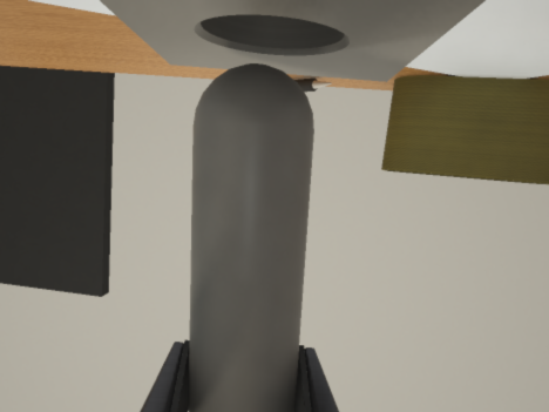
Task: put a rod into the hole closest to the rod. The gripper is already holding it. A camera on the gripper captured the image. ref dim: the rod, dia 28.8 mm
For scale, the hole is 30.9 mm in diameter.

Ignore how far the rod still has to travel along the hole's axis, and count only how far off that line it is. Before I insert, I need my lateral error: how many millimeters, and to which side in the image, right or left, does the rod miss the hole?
2.8 mm, left
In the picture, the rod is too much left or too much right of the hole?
Too much left
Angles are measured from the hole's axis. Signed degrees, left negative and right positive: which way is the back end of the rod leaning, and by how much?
+3°
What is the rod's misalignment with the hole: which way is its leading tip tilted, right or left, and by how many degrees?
Left, 3 degrees
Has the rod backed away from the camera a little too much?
Yes
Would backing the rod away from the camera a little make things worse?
Yes
